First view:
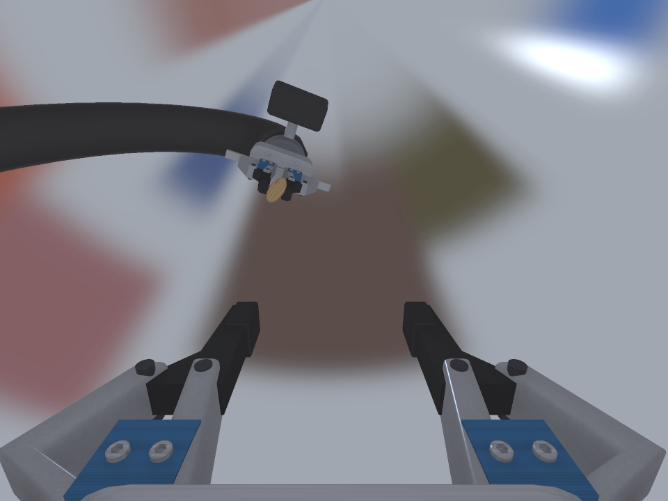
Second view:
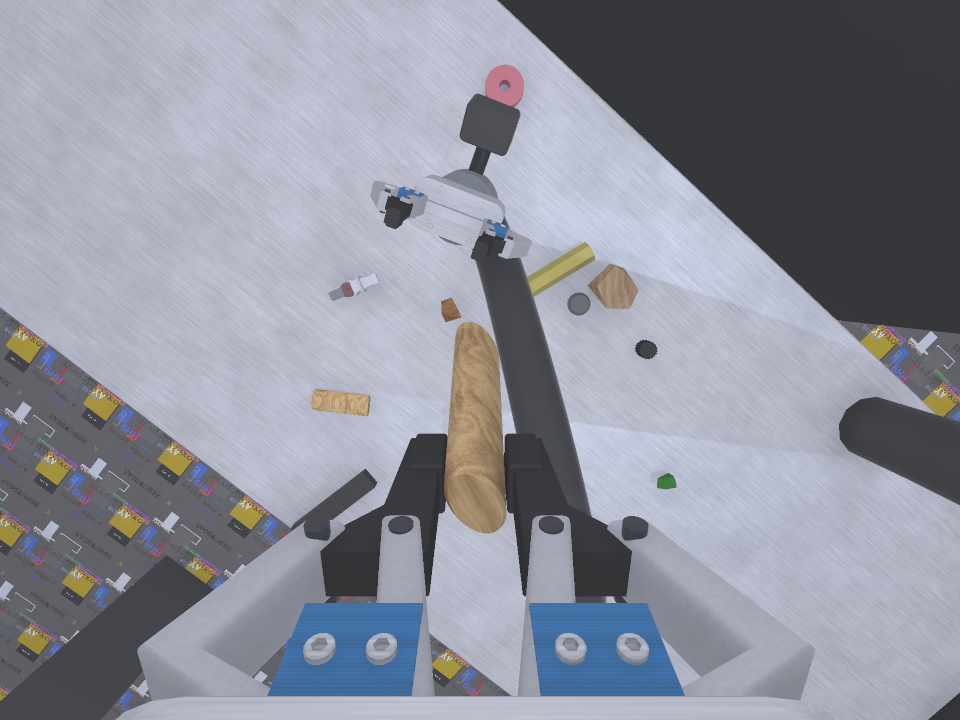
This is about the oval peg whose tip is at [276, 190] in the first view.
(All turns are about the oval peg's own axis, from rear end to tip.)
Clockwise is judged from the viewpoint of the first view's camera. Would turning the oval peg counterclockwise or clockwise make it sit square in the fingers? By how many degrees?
Counterclockwise, 19°
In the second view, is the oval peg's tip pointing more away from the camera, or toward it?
Away
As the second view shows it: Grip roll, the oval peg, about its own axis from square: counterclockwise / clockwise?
Counterclockwise
